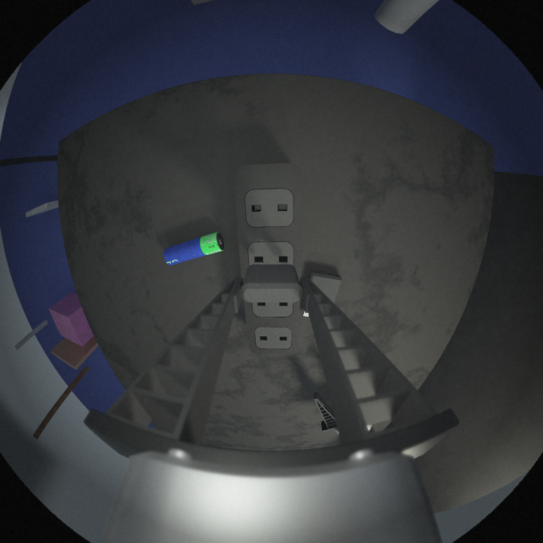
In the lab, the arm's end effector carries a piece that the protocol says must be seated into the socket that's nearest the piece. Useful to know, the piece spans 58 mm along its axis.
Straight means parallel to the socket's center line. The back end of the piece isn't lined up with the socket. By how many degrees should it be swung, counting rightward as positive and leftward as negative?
-3.2°
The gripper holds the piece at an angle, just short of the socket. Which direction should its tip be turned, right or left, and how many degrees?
Right, 3.2 degrees
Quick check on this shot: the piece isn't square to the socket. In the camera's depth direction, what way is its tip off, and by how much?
Away from the camera, 2.4°
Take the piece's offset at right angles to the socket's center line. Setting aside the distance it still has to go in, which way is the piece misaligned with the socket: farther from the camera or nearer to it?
Farther
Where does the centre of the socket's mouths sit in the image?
(270, 259)
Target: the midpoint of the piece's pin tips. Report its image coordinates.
(271, 264)
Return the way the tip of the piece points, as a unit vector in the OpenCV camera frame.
[0.00, -0.35, 0.94]
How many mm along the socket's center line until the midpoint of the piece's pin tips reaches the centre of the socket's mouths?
Hard to tell at this size: about 3 to 22 mm. A closer look would settle it.
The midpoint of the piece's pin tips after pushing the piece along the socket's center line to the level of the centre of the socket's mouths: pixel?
(271, 261)
